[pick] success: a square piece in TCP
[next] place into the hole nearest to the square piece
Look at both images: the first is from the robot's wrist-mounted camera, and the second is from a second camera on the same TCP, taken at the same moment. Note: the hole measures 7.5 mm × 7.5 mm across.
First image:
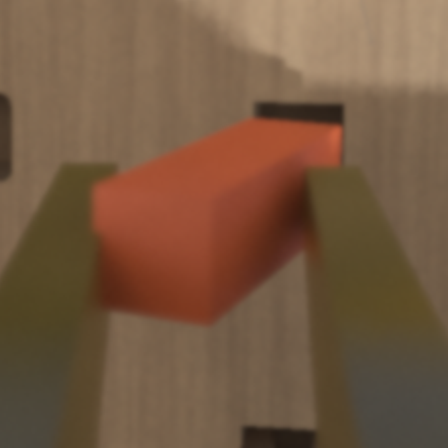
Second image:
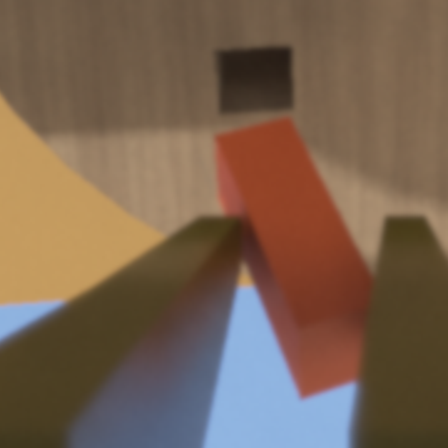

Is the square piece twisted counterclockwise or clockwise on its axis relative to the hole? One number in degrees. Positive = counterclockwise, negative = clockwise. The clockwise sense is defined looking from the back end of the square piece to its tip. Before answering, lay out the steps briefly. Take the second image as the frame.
Across its tip, its midline runs from (216, 167) to (291, 147)
Matched to the hole, that would run from (216, 167) to (291, 147)
So it's rolled about 0°
Final answer: 0

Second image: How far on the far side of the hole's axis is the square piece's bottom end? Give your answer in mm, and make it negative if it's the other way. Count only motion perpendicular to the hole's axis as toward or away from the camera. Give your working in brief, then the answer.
Tip at (254, 157), hole at (254, 80)
Gap along the axis ≈ 10.8 mm
Pushed straight in, it lands at (254, 85)
Its miss has a component of 4.9 px away from the camera
Scale that way ≈ 8.56 px/mm
Offset = 4.9 / 8.56 = 0.6 mm
Final answer: 0.6

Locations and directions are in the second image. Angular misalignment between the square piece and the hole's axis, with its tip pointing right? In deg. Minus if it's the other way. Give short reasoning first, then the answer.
Tip at (254, 157)
20 mm back along its center line: (325, 311)
If it were straight, that would be at (252, 324)
The difference has a component of 73.1 px right
At about 12.78 px/mm, that's 73.1 / 12.78 = 5.7 mm
Its back end leans asin(5.7 / 20) = 17° that way, so its tip points left
Final answer: -17
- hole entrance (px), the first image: (298, 147)
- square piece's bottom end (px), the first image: (293, 169)
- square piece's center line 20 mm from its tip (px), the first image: (183, 235)
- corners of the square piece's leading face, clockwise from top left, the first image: (249, 118), (341, 125), (338, 221), (248, 210)
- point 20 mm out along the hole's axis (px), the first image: (288, 208)
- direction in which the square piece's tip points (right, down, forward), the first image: [0.39, -0.11, 0.91]
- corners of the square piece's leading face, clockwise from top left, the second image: (214, 135), (289, 115), (292, 178), (218, 198)
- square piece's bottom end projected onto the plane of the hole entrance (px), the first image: (298, 140)

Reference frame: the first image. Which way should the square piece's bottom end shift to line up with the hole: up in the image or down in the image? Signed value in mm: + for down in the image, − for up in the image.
0.6
